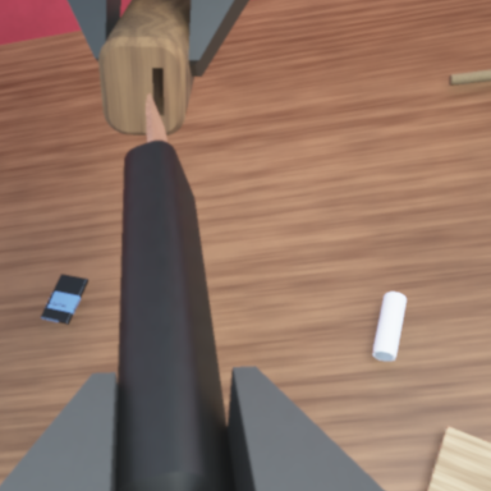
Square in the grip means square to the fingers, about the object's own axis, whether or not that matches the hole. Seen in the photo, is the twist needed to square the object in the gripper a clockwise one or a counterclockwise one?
It's a clockwise twist.

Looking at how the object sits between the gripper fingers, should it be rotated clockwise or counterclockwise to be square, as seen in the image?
Clockwise

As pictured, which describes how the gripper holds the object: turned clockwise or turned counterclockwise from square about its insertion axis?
It's held turned counterclockwise from square.

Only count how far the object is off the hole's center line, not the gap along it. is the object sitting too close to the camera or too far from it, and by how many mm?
too far from the camera, 2.8 mm

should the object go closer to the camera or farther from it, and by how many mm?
closer to the camera, 2.8 mm

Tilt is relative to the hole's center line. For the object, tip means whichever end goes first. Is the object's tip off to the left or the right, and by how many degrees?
The left, 9°

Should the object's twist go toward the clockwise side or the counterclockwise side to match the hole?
clockwise

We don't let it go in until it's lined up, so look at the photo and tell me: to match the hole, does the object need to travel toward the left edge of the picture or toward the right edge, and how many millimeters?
Toward the left edge, 1.1 mm
